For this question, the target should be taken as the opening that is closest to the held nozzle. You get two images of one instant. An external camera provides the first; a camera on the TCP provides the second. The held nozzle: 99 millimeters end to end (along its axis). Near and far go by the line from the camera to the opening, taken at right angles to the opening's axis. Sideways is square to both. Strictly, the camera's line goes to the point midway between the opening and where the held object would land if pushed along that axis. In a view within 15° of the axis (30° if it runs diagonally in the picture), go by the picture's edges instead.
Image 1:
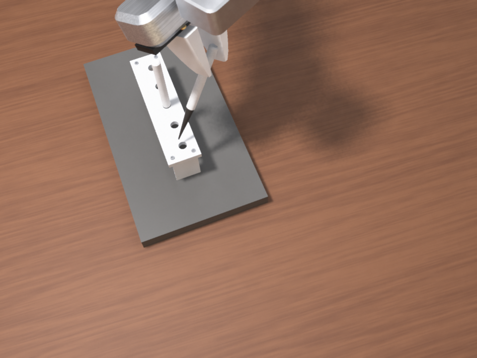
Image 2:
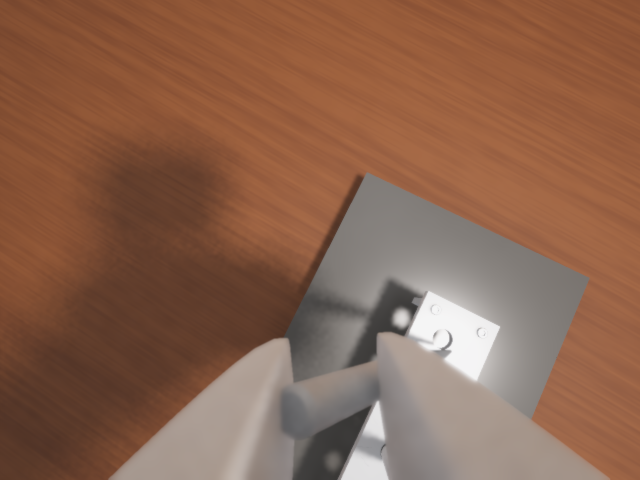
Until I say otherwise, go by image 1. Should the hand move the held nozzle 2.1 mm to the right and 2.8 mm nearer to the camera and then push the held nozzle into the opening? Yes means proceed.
No. Tilt the held nozzle's tail end 27° to the left and 16° nearer to the camera, pivoting on its tip. Then make that move, and guide it straight in.
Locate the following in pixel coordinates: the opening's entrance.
(182, 145)
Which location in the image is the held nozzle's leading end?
(178, 139)
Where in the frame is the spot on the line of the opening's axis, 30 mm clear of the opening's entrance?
(178, 127)
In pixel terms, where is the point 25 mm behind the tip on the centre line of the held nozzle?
(186, 117)
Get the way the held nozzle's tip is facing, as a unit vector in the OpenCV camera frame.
[-0.35, 0.71, 0.61]
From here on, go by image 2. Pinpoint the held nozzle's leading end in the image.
(450, 351)
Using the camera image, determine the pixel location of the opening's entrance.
(442, 339)
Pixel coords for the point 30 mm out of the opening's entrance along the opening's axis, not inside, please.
(472, 352)
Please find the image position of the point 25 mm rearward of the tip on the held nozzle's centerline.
(431, 358)
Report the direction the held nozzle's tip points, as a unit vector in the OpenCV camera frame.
[0.54, 0.16, 0.83]
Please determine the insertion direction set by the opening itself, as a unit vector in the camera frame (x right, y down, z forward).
[0.03, 0.13, 0.99]
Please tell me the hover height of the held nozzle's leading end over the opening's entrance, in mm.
7.5
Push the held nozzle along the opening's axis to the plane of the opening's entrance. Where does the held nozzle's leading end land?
(443, 348)
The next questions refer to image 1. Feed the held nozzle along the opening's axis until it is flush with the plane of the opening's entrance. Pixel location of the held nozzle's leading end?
(179, 143)
